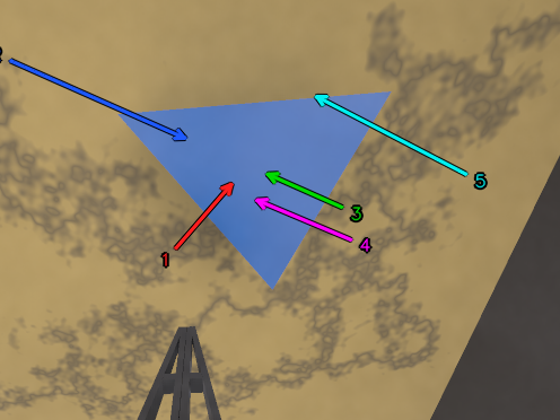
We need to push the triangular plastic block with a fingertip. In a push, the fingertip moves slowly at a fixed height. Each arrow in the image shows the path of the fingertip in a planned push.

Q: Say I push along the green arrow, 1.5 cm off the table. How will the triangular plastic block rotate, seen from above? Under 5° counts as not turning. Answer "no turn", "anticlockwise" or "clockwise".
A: no turn
